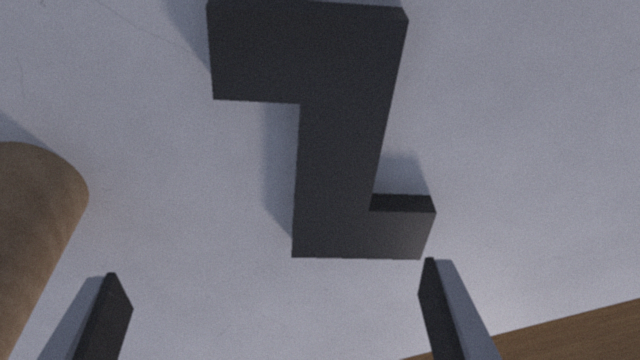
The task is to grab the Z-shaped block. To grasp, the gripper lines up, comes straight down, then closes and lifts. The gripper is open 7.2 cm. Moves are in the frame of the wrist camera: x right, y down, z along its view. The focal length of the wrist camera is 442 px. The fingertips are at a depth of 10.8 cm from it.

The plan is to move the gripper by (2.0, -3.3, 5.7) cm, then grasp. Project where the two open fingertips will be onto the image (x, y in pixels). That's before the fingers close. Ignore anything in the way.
(247, 163) and (440, 154)

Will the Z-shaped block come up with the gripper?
Yes.

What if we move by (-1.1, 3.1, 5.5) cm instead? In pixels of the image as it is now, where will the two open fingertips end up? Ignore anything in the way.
(160, 337) and (355, 327)

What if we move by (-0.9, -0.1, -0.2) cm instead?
(85, 286) and (385, 272)

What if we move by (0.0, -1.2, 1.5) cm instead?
(149, 235) and (408, 222)

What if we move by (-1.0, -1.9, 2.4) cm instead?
(128, 205) and (369, 194)
